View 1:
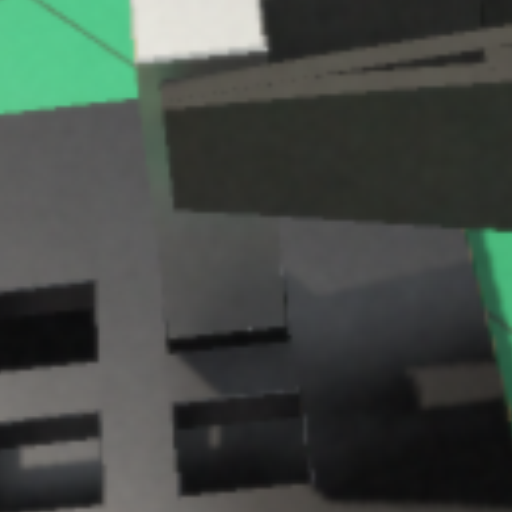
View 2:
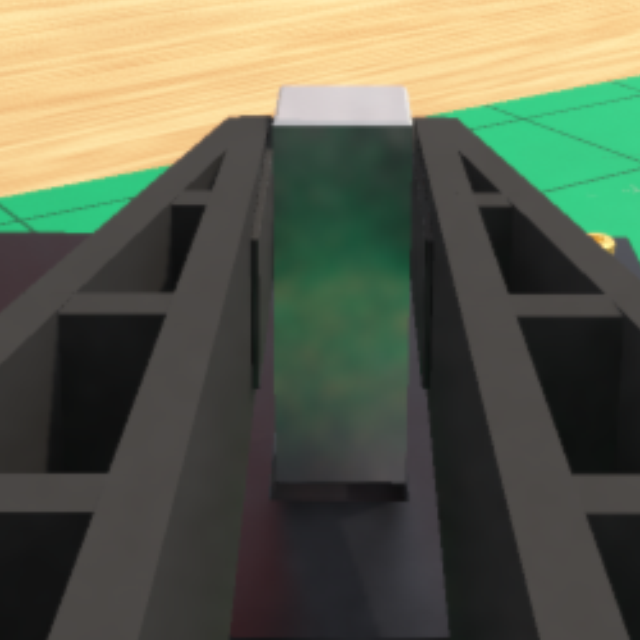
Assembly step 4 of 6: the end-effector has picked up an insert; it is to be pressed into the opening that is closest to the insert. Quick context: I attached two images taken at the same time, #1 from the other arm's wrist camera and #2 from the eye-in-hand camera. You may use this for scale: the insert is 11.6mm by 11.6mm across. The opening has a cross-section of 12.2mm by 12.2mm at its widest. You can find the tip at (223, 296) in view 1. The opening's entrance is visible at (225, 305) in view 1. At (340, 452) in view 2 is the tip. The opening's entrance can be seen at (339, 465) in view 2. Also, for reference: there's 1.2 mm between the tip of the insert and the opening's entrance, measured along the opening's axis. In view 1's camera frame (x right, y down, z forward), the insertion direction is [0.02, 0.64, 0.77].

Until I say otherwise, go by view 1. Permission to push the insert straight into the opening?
Yes. It's lined up and straight, so push it straight in.
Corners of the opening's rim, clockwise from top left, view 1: (162, 272), (279, 260), (291, 340), (168, 353)
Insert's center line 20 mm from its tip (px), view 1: (208, 138)
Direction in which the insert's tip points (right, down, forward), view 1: [0.03, 0.63, 0.77]
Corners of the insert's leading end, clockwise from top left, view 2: (280, 422), (401, 422), (405, 485), (275, 485)
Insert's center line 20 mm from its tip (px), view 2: (342, 251)
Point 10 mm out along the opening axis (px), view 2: (340, 366)
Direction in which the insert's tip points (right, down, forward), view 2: [-0.01, 0.97, 0.25]
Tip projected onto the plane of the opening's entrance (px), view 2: (340, 464)
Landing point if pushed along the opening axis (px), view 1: (224, 304)
